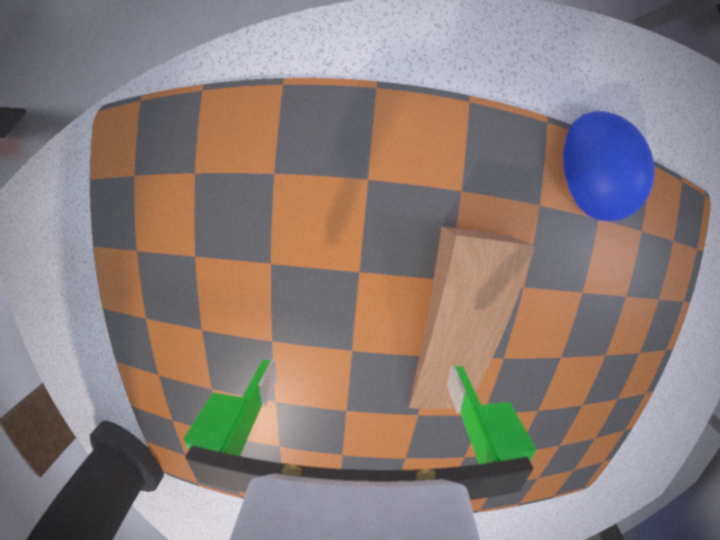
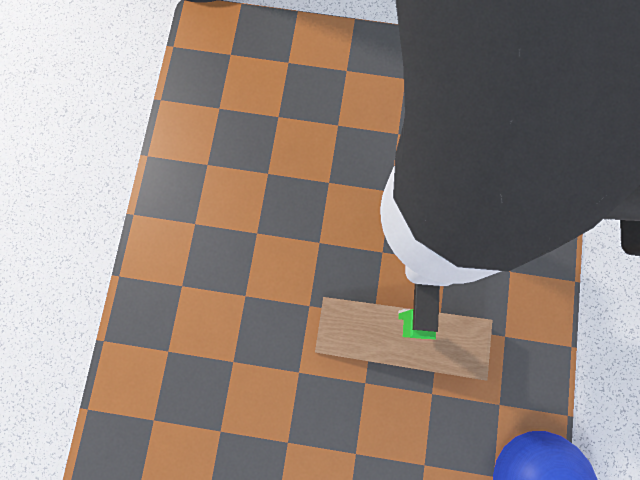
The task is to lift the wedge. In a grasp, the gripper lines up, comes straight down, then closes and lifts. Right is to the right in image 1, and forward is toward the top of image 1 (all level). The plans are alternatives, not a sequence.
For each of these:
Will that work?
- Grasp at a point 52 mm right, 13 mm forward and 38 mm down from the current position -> Yes.
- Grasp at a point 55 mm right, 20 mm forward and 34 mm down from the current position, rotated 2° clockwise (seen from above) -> Yes.
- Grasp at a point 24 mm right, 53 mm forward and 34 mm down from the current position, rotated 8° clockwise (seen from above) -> No.
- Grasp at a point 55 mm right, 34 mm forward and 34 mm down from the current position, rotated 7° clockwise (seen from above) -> Yes.
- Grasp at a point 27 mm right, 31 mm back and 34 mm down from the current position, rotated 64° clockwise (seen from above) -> No.
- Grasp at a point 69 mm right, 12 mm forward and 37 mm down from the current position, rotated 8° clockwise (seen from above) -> Yes.
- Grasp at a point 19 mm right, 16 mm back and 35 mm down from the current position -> No.
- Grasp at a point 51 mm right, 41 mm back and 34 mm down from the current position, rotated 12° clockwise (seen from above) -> No.
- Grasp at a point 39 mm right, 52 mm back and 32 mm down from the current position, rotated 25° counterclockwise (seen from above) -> No.
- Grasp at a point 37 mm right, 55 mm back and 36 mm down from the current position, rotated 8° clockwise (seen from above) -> No.
